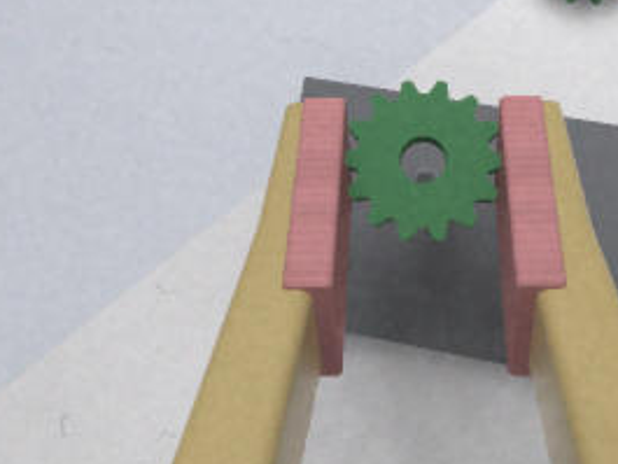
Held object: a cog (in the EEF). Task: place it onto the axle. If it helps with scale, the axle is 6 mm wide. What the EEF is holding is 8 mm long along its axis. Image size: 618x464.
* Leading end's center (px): x=423, y=164
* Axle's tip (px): x=425, y=181
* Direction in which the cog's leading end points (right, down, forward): [0.02, 0.10, 0.99]
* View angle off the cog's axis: 6.4 degrees
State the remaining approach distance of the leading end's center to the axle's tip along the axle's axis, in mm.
Hard to tell from nearly end-on: probably 6 to 26 mm. A look from the side would help.
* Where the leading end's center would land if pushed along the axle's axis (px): x=433, y=172
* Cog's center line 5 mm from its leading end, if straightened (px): x=418, y=161
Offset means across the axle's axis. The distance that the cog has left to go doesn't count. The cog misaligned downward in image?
No
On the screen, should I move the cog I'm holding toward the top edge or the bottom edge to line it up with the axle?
bottom
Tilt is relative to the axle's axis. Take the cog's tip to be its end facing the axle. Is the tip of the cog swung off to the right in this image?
No.
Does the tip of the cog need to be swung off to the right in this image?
Yes.
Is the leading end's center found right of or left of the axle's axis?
Right
